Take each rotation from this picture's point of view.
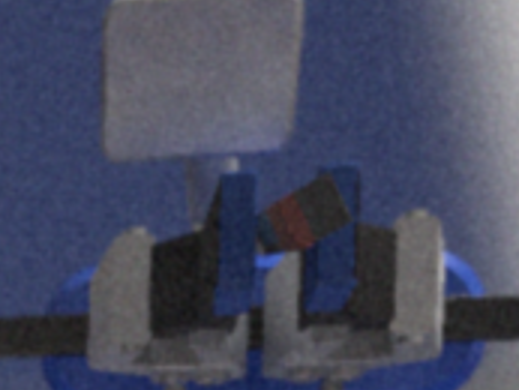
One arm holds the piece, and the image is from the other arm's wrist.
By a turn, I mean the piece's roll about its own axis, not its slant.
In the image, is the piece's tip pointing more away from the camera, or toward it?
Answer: Toward
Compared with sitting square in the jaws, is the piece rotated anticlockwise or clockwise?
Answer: Anticlockwise
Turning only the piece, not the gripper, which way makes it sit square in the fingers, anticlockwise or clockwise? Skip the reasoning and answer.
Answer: Clockwise
